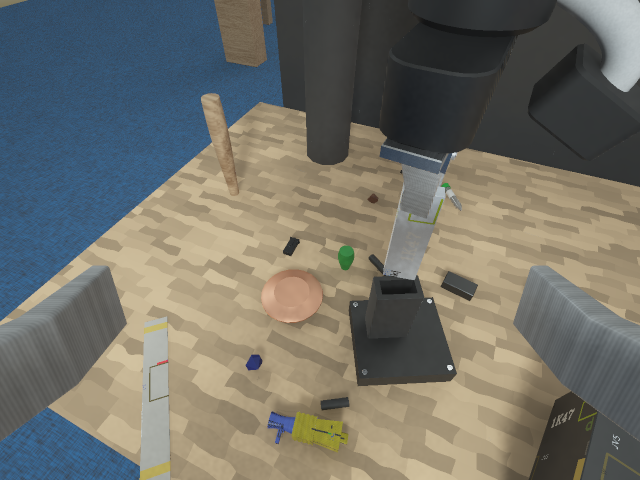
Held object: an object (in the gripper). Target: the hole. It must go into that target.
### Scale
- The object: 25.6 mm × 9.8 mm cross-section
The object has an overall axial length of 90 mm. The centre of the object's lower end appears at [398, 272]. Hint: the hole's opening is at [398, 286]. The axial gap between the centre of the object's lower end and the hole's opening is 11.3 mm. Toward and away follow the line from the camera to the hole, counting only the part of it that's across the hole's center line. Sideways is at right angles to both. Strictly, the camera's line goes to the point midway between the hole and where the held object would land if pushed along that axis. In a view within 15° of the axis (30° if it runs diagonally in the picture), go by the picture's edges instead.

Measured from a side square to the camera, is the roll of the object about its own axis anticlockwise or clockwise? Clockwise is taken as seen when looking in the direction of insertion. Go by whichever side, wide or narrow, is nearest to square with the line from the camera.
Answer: Anticlockwise

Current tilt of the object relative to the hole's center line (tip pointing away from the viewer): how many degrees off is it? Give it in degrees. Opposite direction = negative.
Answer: 0

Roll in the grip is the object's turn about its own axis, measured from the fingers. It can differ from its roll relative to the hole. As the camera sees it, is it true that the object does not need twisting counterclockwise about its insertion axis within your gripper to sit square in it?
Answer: Yes

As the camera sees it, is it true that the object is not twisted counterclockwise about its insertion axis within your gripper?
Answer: No

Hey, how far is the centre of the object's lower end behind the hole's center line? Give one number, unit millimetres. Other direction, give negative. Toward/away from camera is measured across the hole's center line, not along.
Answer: 5.7

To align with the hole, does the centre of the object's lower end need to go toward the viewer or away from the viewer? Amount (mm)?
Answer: Toward, 5.7 mm

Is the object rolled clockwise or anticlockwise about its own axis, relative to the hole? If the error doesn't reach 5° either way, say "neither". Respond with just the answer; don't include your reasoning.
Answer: Clockwise

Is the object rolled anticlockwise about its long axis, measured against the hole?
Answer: No

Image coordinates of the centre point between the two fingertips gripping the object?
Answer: [418, 203]

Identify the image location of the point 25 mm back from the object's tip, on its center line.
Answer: [404, 254]

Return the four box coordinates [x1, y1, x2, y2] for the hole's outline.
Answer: [379, 279, 417, 294]

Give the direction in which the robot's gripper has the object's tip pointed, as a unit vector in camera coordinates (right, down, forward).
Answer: [0.00, 0.66, 0.75]

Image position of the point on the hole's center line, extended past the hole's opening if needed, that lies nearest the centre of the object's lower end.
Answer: [400, 279]

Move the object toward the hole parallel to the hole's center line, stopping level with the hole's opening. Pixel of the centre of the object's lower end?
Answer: [396, 280]
